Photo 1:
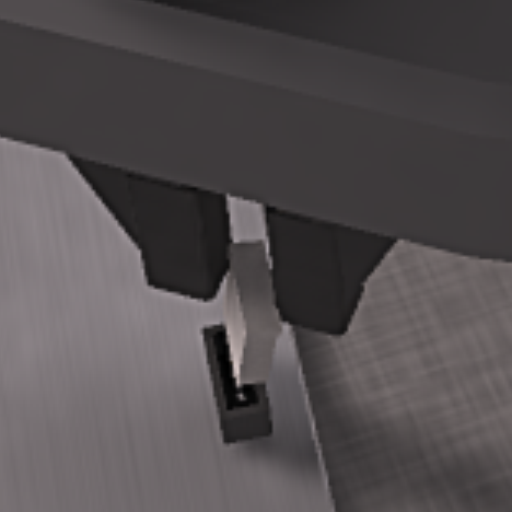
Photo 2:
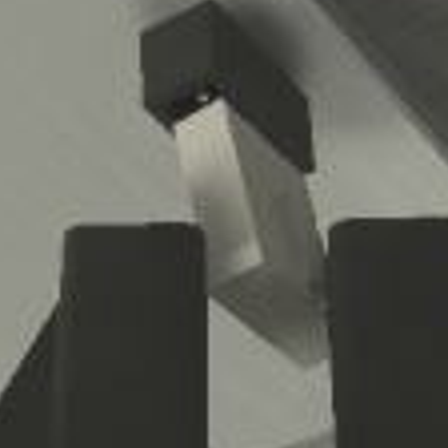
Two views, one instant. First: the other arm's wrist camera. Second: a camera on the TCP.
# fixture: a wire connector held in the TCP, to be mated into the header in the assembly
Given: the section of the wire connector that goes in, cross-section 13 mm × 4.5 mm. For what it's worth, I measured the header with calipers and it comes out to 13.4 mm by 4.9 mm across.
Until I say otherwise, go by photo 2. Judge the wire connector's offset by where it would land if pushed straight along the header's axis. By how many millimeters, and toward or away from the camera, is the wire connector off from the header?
2.4 mm toward the camera.
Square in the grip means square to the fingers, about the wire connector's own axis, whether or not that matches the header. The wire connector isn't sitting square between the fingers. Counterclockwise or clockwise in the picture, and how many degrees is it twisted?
Counterclockwise, 31°
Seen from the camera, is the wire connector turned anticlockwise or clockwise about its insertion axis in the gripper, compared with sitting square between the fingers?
Anticlockwise
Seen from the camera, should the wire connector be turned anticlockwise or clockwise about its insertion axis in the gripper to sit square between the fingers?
Clockwise
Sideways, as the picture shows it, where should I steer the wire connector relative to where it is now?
Further left
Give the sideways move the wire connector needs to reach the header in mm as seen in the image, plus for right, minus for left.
-0.7 mm
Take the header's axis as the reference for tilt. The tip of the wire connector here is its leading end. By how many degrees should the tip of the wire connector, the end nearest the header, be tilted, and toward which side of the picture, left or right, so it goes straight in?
8° to the right
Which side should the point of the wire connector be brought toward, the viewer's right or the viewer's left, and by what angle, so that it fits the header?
The viewer's right, 8°
